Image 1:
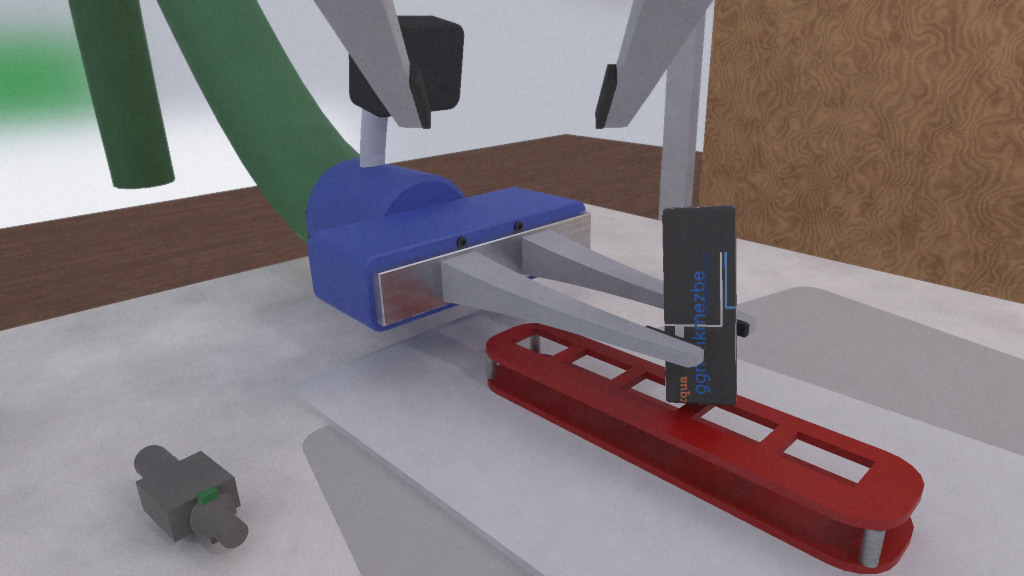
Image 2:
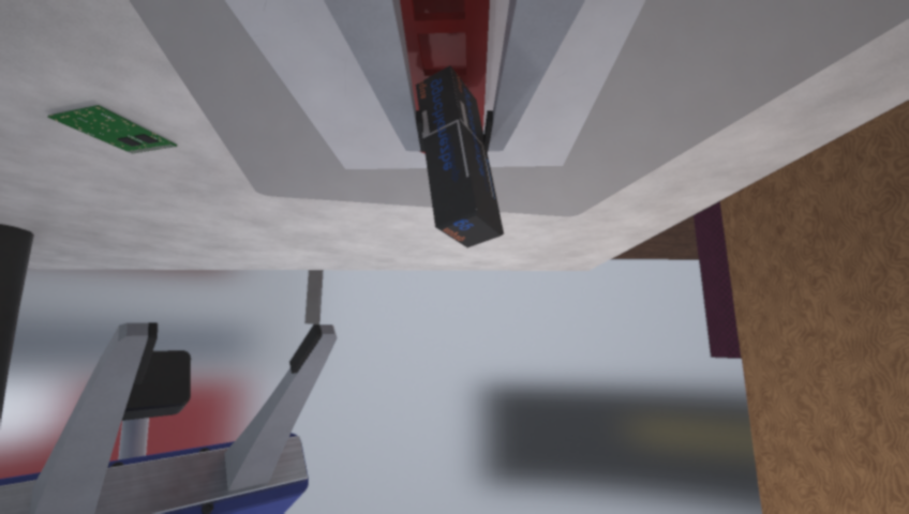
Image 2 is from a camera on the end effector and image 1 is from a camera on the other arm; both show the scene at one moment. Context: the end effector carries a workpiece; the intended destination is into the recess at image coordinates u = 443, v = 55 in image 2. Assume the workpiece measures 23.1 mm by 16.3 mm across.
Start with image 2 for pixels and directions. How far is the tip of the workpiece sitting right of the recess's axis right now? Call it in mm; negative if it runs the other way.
1.5
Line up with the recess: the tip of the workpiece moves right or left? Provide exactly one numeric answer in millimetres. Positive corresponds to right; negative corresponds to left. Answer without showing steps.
-1.5
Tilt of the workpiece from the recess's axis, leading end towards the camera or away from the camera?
Away
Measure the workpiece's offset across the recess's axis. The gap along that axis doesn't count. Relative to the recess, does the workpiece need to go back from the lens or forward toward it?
Forward toward the lens, 17.1 mm.
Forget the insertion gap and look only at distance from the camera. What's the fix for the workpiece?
Move it toward the camera.
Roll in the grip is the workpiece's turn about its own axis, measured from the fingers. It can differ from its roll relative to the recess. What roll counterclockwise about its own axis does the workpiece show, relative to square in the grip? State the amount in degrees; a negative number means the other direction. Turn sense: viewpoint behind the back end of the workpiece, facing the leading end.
29
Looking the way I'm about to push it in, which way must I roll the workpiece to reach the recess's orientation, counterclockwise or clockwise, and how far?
Clockwise, 26°.
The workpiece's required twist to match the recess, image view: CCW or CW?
CW
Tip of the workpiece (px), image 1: x=702, y=398
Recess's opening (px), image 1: x=659, y=390
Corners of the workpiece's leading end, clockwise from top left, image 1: x=673, y=390, x=734, y=393, x=732, y=406, x=669, y=402
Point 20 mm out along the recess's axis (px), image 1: x=662, y=342
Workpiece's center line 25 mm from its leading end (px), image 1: x=701, y=328
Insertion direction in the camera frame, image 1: [0.03, 0.93, 0.37]
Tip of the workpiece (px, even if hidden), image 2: x=446, y=90
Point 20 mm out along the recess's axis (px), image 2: x=443, y=103
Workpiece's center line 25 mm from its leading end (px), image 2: x=455, y=138
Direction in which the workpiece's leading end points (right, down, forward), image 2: [-0.14, -0.91, 0.39]
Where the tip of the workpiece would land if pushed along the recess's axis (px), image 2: x=446, y=83
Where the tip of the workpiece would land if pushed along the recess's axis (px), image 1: x=701, y=406
